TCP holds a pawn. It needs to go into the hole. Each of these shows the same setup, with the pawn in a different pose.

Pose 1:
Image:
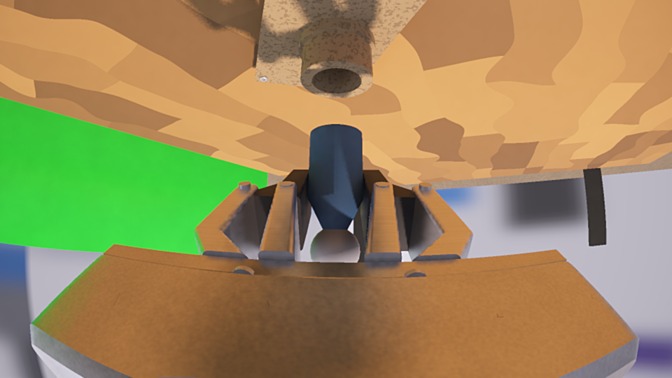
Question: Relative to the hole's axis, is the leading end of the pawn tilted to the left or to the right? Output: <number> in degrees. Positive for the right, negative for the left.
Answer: 0
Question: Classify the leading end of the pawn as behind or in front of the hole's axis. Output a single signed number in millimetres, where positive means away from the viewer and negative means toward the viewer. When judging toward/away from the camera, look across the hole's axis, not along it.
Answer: 0.0
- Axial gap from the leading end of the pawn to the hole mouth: 26.4 mm

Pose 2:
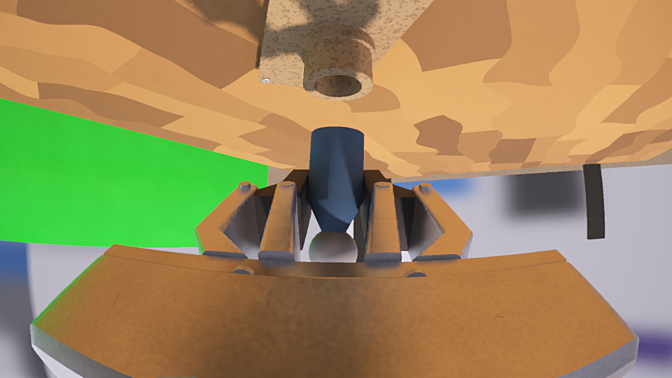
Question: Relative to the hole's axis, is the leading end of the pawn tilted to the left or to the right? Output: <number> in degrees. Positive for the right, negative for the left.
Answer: 2
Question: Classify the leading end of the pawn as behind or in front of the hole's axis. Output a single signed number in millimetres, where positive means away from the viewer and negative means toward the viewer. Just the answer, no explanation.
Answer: -8.8
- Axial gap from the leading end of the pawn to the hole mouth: 27.5 mm

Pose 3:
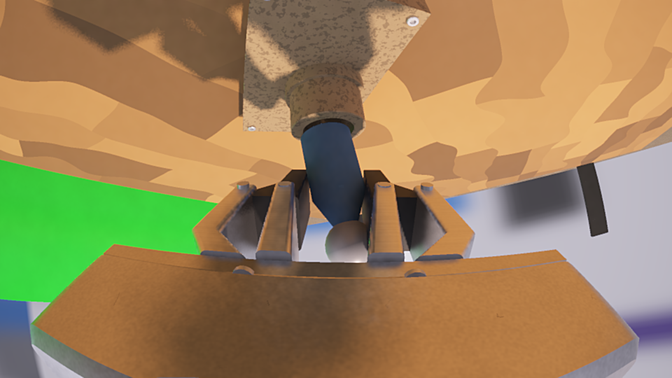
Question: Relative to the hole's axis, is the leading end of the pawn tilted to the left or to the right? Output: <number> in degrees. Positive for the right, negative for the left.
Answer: -7
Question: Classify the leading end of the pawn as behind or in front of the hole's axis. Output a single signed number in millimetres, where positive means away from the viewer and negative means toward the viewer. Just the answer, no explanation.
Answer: 0.0
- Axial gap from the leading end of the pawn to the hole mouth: 2.5 mm

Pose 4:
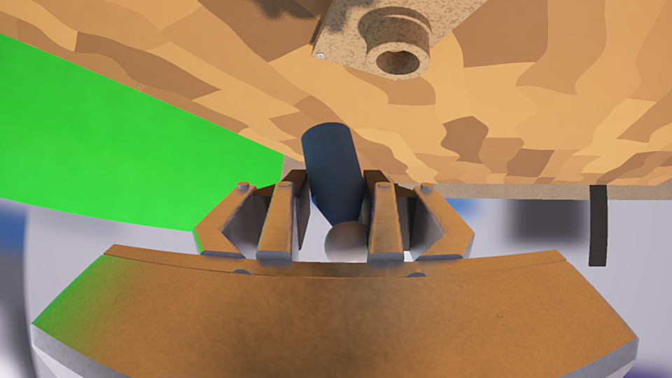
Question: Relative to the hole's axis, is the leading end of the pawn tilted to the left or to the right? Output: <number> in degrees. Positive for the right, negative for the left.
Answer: -18
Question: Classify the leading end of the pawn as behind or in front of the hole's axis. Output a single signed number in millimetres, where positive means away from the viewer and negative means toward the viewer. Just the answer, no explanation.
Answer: -4.6
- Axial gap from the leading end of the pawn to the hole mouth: 46.6 mm

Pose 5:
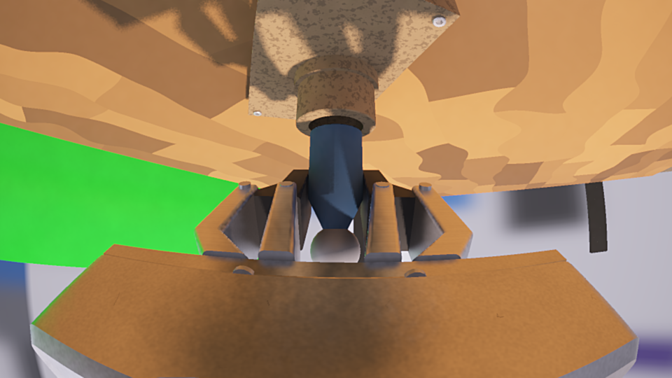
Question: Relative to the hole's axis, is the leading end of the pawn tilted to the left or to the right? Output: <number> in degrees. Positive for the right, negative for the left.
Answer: 0
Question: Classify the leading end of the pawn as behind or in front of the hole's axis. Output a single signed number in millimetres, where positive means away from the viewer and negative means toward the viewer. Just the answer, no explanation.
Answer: 3.6
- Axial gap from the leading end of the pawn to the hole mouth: 1.5 mm

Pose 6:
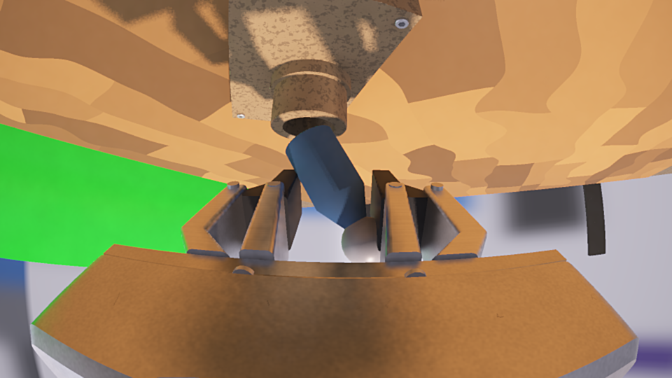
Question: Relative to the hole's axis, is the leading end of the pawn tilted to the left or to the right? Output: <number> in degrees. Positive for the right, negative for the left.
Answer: -29
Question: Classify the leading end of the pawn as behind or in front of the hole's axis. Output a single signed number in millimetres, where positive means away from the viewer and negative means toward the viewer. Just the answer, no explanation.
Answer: 0.0
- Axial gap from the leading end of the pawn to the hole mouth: 5.9 mm

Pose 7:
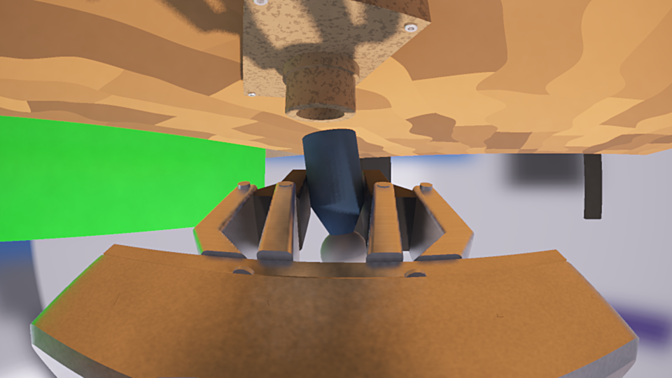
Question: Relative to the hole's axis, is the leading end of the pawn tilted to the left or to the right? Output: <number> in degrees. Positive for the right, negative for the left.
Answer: -8
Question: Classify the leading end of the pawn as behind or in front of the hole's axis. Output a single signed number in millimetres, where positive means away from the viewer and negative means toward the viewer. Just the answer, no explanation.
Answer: -15.8
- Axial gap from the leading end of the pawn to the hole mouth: 13.1 mm

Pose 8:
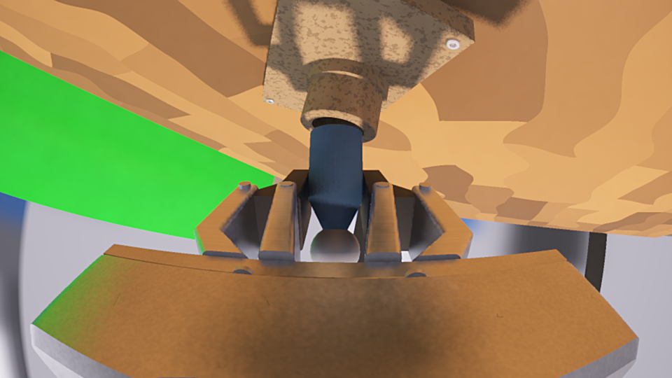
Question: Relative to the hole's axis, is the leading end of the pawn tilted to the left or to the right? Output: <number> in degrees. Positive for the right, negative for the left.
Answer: -11
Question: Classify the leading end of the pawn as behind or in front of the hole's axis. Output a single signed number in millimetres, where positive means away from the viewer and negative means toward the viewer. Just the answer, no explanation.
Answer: 0.1
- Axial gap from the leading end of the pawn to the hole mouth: 2.2 mm
